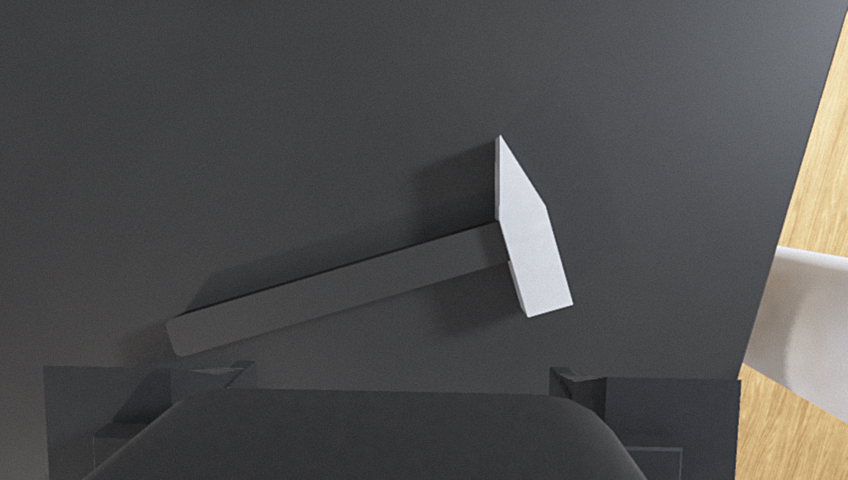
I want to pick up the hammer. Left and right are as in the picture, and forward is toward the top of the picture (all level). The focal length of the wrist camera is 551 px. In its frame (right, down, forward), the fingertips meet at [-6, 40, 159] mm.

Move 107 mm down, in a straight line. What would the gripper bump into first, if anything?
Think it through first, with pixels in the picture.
Path of the gripper's tip: [402, 378] to [417, 301]
Height above the table: 115 mm to 8 mm
After 96 mm, a finger hits the hammer at [523, 300].
Answer: The hammer

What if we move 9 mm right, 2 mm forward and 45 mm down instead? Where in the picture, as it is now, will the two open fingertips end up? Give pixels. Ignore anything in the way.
[322, 327] and [550, 331]

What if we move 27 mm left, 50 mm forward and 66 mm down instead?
[241, 197] and [450, 199]

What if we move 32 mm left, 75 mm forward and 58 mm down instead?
[218, 132] and [438, 134]

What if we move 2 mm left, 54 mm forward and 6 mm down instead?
[251, 186] and [541, 189]

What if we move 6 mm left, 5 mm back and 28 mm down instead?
[267, 361] and [514, 366]

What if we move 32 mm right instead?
[365, 376] and [660, 382]
